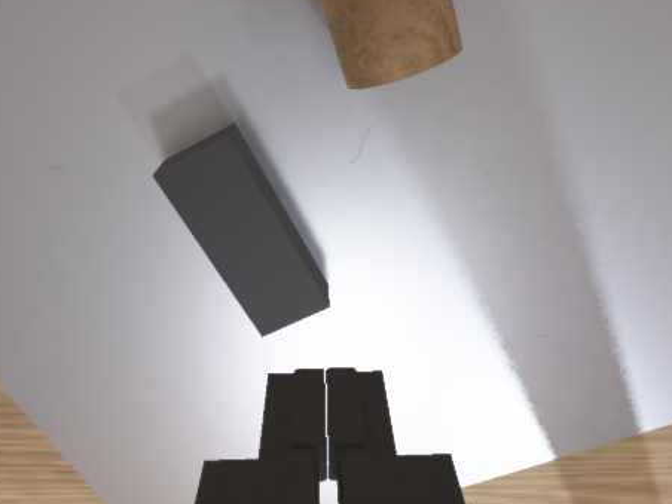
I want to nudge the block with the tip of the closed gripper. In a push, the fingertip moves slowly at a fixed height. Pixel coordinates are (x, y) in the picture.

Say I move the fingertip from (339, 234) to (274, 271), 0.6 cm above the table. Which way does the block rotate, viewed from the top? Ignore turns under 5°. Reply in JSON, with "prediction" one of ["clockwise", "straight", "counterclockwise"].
{"prediction": "clockwise"}
